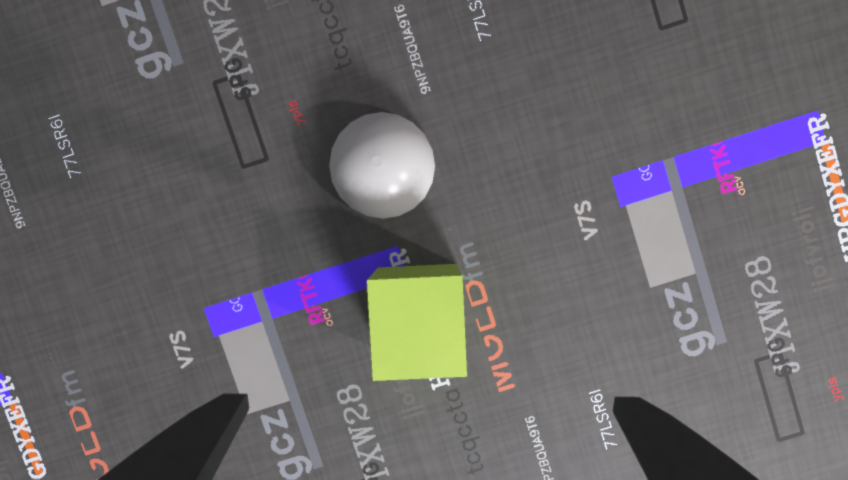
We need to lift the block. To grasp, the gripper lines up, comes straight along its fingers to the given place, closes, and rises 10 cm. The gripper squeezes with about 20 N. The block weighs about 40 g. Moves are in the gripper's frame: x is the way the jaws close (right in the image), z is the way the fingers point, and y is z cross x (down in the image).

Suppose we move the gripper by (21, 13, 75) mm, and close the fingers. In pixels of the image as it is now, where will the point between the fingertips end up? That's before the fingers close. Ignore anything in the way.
(482, 311)

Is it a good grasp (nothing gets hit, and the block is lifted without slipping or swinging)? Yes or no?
Yes

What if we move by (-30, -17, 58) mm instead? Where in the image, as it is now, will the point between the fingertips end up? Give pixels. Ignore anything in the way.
(343, 255)

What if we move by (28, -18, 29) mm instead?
(526, 285)

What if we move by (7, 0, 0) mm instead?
(458, 402)

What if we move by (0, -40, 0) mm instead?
(430, 247)

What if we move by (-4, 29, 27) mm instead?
(415, 424)
